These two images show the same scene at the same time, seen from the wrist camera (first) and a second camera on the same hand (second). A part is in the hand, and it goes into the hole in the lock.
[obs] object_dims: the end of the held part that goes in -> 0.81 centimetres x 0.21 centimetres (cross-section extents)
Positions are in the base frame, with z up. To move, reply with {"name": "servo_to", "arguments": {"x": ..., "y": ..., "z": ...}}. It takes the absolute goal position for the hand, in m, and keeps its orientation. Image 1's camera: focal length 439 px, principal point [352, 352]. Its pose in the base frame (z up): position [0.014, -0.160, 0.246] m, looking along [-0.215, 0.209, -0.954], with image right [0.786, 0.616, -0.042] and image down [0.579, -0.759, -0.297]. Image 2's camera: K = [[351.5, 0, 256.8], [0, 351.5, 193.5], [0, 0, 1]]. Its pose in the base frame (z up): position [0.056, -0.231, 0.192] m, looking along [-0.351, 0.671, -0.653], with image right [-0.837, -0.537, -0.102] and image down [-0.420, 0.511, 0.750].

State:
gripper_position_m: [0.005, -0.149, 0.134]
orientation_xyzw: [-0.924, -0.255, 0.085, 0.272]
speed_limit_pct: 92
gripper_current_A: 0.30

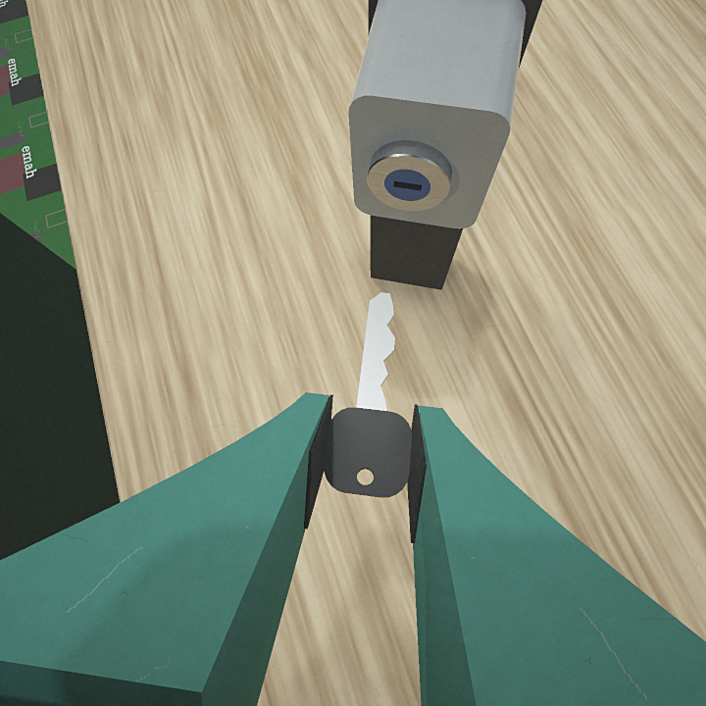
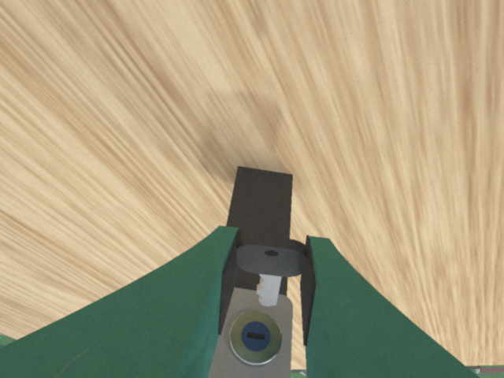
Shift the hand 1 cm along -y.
{"name": "servo_to", "arguments": {"x": 0.005, "y": -0.159, "z": 0.134}}
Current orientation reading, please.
[-0.924, -0.255, 0.085, 0.272]
